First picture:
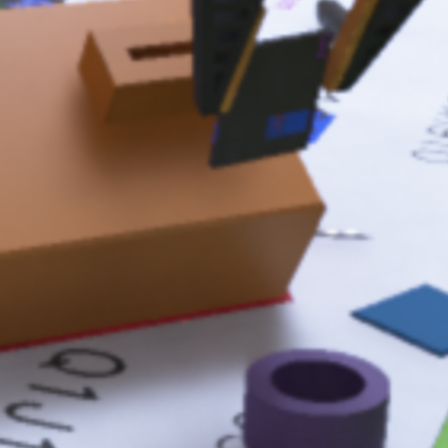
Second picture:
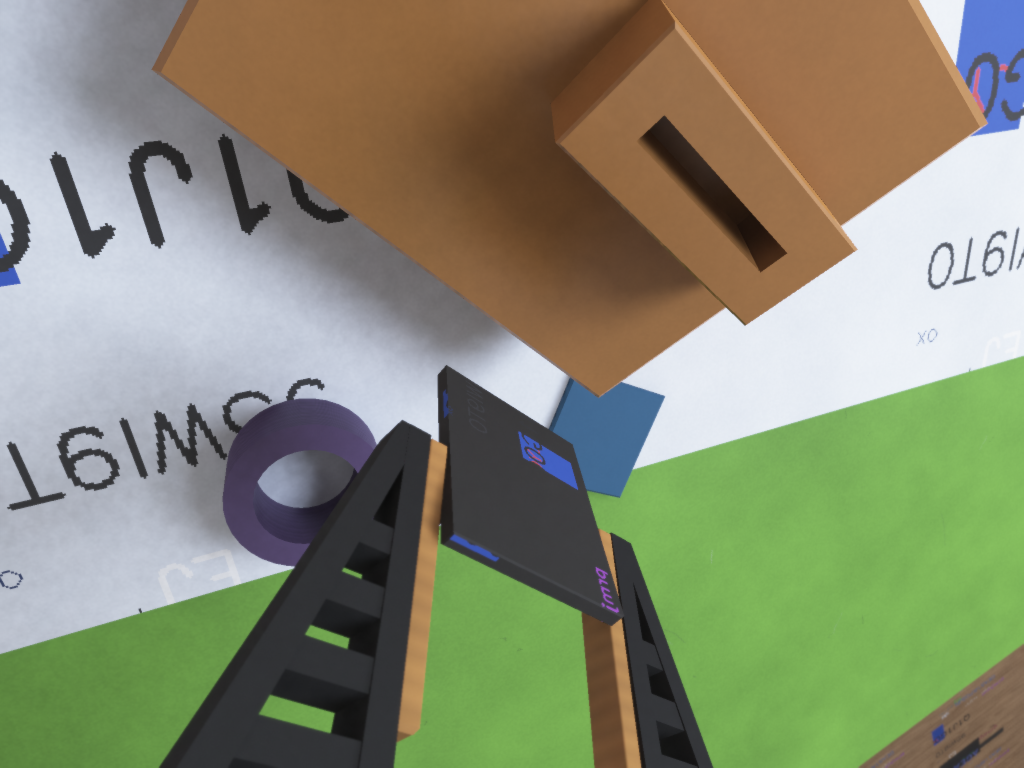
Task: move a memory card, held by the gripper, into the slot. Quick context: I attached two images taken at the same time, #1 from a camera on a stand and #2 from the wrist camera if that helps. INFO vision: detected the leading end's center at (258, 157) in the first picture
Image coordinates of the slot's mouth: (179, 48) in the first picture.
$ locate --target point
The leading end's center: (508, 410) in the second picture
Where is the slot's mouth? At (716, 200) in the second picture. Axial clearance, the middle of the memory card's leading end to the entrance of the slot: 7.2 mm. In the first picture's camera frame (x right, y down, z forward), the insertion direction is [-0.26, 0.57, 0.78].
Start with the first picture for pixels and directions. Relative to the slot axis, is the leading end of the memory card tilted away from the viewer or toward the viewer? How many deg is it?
toward, 8°
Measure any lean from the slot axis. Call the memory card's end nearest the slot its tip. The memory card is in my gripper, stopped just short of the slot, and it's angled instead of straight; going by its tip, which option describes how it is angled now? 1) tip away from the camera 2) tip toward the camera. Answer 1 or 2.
2
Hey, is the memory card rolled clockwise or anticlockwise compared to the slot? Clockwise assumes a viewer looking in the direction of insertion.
anticlockwise
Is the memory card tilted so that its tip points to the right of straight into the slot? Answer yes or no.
yes
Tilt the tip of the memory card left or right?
Left
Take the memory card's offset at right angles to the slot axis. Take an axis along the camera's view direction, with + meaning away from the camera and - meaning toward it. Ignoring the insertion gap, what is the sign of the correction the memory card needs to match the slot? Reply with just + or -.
+
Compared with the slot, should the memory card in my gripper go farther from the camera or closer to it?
It should go farther from the camera.
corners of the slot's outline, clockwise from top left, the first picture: (125, 47), (226, 36), (233, 49), (131, 61)
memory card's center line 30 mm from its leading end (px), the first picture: (281, 46)
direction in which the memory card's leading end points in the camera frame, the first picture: [-0.15, 0.71, 0.69]
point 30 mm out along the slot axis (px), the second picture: (792, 358)
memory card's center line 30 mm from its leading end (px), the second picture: (536, 569)
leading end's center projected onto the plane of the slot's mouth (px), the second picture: (508, 377)
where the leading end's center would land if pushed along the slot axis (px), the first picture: (249, 178)
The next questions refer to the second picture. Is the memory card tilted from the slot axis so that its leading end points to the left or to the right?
left
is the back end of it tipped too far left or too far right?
right
